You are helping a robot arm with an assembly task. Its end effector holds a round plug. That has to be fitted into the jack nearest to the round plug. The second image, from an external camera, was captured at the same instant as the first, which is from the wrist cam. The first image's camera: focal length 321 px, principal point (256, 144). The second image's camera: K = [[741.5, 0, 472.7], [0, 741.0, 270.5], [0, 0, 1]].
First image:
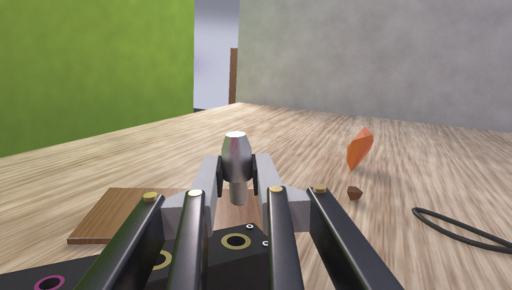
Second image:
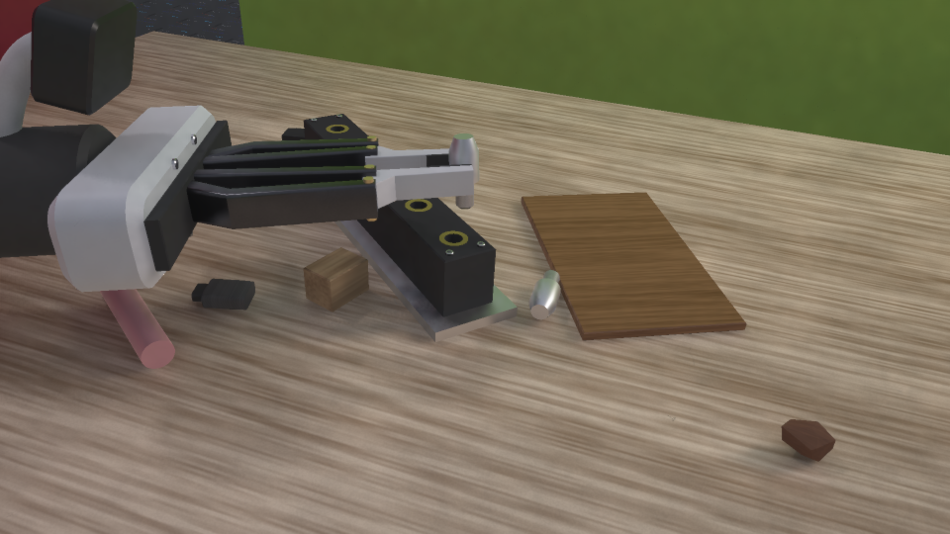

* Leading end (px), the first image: (239, 202)
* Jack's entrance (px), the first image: (236, 241)
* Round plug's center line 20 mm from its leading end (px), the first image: (237, 165)
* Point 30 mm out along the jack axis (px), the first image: (238, 184)
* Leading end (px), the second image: (465, 206)
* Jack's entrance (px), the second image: (453, 238)
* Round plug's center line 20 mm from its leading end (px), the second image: (464, 167)
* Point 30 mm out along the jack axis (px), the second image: (455, 184)
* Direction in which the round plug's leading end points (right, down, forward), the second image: [0.02, 0.88, 0.47]
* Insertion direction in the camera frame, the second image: [-0.04, 0.84, 0.54]
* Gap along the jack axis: 18 mm
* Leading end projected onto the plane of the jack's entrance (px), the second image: (463, 239)
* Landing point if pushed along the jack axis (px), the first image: (237, 235)
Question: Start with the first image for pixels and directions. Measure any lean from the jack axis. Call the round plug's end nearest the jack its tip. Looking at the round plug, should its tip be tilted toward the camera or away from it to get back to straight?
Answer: toward
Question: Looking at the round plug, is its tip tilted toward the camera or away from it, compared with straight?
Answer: away
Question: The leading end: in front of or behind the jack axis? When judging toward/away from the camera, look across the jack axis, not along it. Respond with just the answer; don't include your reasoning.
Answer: Behind
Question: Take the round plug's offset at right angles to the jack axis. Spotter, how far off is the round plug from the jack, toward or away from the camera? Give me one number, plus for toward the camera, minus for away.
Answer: -5 mm
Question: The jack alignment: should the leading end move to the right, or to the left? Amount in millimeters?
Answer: 1 mm left
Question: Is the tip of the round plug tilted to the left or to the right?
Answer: The tip is tilted to the right.
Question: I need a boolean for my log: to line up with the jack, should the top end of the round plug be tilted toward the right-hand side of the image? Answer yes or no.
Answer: yes
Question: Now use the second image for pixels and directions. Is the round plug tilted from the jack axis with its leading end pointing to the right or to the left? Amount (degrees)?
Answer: 3 degrees right
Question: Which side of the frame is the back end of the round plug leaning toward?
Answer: Left
